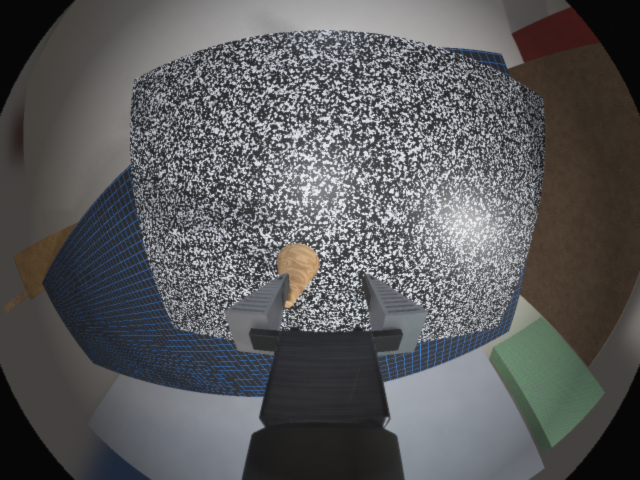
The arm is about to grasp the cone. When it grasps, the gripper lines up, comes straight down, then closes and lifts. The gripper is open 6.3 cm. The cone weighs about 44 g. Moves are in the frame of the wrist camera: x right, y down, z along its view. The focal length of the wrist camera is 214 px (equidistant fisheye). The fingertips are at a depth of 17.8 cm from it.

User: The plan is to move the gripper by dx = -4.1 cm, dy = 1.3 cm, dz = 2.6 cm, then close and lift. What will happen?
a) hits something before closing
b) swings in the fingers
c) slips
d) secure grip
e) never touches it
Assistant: d
